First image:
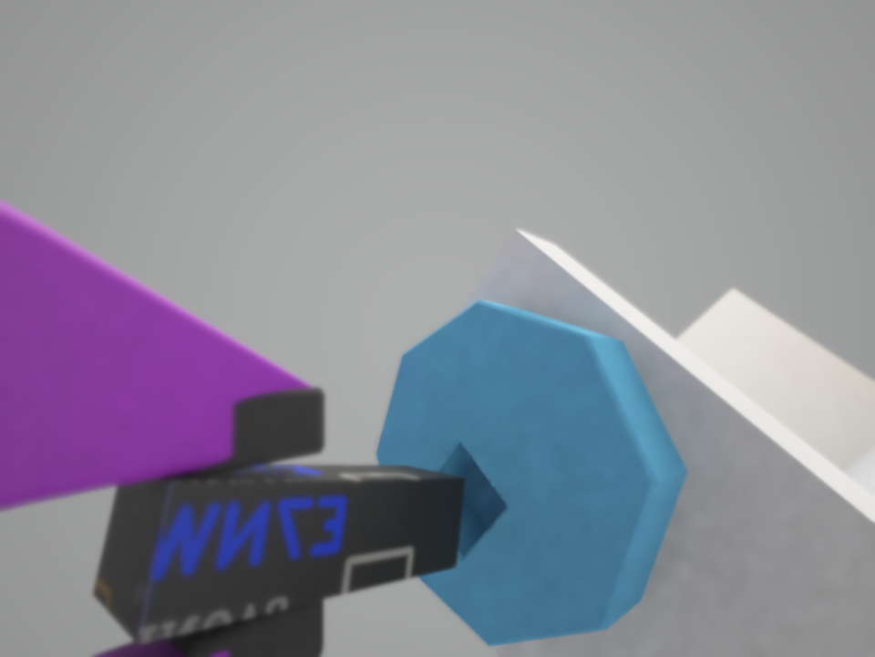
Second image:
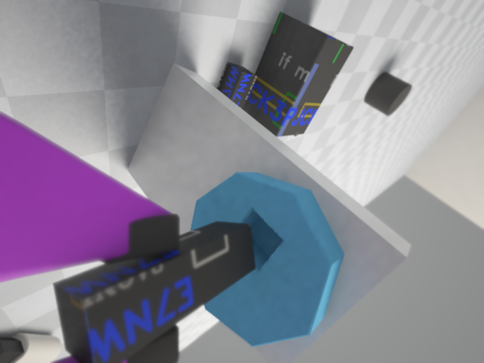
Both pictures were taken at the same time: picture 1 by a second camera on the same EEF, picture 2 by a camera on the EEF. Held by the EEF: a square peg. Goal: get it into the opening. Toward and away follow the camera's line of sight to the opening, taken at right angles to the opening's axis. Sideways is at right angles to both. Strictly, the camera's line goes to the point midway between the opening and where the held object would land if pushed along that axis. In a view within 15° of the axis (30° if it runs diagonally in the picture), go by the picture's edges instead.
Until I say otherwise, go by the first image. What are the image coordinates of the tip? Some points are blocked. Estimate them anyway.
(429, 512)
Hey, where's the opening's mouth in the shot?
(459, 499)
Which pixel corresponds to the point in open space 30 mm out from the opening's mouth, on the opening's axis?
(298, 540)
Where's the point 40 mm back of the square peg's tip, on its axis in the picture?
(141, 541)
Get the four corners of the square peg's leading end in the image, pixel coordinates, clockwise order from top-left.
(405, 465), (465, 477), (456, 567), (395, 545)
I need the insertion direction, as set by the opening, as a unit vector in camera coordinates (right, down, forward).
[0.68, 0.09, 0.72]
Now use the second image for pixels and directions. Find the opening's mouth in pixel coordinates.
(255, 240)
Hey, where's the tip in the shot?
(235, 243)
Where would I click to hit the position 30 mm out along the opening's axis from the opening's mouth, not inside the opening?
(177, 267)
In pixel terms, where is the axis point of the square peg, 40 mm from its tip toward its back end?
(80, 324)
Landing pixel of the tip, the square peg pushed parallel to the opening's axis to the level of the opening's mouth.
(252, 238)
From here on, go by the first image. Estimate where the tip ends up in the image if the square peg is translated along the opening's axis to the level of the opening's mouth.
(464, 503)
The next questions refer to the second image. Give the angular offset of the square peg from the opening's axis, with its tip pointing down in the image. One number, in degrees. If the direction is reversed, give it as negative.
-5.9
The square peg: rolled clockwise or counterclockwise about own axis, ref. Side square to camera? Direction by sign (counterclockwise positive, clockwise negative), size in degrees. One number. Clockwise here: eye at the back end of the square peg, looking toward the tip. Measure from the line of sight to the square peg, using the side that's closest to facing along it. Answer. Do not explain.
-26.3
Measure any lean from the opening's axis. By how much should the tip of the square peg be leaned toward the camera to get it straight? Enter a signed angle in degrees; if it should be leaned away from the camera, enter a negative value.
-4.7°
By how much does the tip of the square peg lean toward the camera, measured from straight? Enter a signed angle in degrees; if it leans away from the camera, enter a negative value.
4.7°
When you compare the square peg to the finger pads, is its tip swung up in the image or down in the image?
up
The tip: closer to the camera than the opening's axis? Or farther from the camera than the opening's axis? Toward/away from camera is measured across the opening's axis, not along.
farther
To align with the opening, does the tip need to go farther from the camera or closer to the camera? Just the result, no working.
closer
